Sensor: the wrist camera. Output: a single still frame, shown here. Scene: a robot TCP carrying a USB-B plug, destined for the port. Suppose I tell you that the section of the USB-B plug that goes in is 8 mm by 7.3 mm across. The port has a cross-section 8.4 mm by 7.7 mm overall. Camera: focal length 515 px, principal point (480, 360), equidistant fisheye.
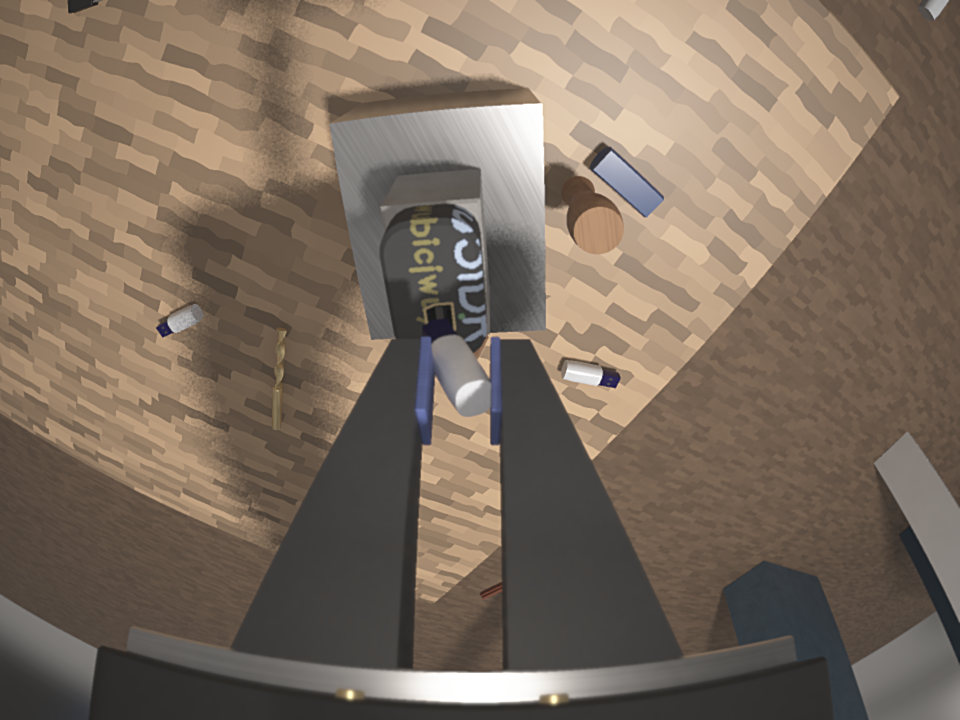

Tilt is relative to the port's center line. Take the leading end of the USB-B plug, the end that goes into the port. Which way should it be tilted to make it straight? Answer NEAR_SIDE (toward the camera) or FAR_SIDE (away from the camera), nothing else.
NEAR_SIDE
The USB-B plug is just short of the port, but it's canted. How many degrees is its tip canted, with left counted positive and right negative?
+21°
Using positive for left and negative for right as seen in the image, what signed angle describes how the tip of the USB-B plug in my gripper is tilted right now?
21°
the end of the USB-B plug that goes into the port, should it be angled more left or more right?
right
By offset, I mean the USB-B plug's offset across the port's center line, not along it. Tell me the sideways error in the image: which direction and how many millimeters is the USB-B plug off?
Left, 0.9 mm
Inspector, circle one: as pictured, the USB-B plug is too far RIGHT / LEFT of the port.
Left
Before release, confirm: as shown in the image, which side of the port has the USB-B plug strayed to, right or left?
Left
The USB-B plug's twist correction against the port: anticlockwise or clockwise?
The twist correction is anticlockwise.
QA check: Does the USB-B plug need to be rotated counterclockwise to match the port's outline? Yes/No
Yes
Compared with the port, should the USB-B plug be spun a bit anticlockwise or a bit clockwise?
anticlockwise
